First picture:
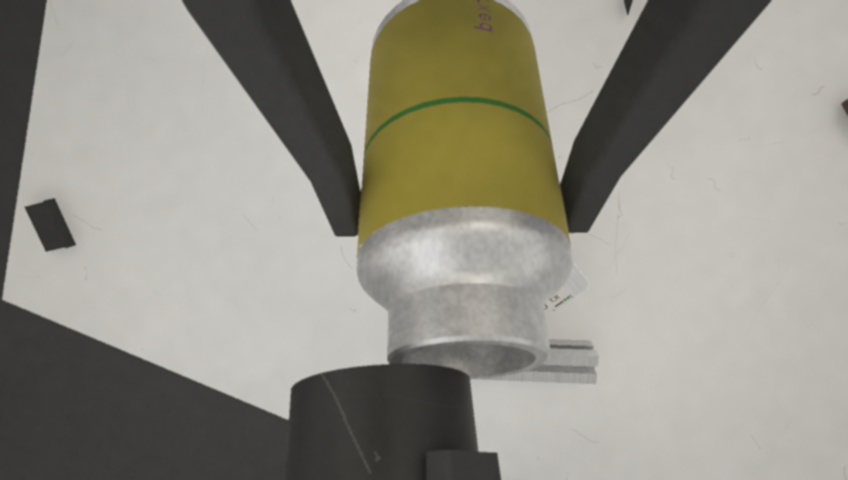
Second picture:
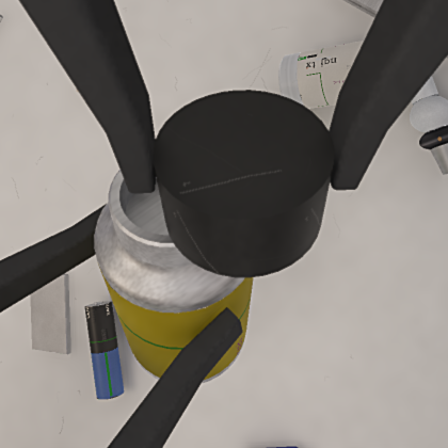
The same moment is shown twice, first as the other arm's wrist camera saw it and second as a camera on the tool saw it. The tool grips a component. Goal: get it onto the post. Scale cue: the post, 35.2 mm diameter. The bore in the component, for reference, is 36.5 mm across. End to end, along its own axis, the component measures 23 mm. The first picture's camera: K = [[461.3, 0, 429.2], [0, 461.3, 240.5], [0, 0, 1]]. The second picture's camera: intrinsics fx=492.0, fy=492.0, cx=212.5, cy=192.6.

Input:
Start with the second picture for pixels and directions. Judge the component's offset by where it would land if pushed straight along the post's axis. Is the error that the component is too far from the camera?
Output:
No

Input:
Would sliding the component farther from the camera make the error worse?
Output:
No

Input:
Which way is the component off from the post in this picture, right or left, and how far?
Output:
Right, 18.9 mm

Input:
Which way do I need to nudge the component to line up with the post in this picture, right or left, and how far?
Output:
Left, 18.9 mm

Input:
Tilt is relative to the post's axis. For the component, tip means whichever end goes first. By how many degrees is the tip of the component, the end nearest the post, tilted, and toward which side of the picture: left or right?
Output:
3° to the right

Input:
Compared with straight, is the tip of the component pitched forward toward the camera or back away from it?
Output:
The tip is pitched forward toward the camera.

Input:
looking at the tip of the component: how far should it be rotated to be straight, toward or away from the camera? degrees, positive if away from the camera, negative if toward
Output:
+3°

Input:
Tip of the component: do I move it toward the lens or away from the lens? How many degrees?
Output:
Away from the lens, 3°
